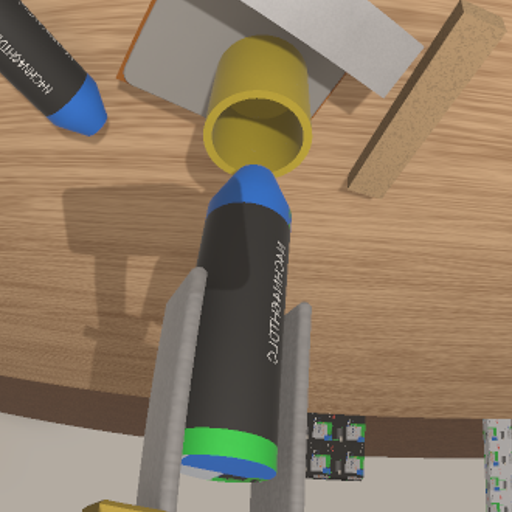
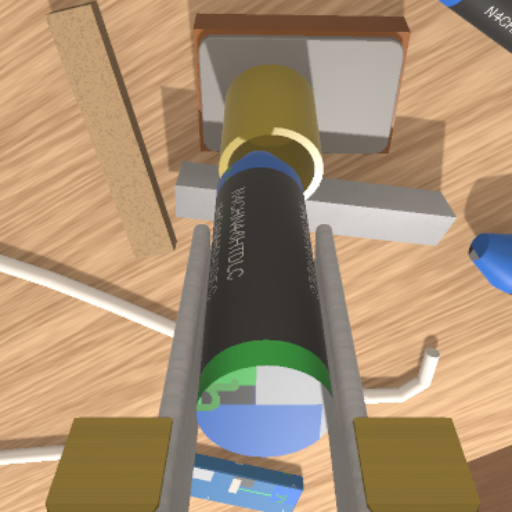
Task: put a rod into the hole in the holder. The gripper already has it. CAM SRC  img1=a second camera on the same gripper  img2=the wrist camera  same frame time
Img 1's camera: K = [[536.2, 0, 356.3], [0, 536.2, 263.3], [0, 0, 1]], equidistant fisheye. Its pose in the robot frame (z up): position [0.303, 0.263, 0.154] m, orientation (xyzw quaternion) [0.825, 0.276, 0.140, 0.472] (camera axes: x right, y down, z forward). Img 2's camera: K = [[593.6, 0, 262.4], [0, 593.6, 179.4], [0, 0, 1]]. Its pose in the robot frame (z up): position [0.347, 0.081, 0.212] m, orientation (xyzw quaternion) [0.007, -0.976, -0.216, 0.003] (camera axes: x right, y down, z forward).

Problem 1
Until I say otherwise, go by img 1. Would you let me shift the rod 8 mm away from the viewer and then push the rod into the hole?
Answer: No. That move goes the wrong way. Swing the rod's rear end 4° to the right and 7° toward the viewer, pivoting on its tip. Shift the rod 8 mm toward the viewer. Then guide it straight in.
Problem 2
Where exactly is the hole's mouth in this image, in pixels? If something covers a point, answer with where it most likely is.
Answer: x=257, y=137
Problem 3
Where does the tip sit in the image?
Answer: x=254, y=179
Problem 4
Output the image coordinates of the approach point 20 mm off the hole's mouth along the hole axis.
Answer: x=255, y=180
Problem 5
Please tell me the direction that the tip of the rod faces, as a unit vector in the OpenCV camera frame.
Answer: [-0.02, -0.81, 0.59]
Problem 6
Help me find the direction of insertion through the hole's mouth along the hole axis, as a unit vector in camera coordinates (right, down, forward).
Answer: [-0.11, -0.74, 0.67]
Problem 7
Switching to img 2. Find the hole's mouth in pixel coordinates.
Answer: x=271, y=171
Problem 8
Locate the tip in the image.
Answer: x=259, y=168
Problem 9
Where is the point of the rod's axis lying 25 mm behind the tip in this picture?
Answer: x=260, y=218
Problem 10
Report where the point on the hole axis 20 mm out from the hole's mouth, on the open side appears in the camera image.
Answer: x=271, y=214
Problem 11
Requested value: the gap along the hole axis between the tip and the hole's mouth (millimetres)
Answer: 9
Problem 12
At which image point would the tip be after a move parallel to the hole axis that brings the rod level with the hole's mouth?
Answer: x=259, y=150
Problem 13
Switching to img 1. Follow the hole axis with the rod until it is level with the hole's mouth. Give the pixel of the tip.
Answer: x=255, y=161
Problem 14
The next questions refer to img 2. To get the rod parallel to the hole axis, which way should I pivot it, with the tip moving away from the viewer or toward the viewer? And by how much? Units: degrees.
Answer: 8° toward
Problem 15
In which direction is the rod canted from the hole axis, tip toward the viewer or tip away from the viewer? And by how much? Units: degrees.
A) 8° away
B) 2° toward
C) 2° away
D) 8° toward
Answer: A
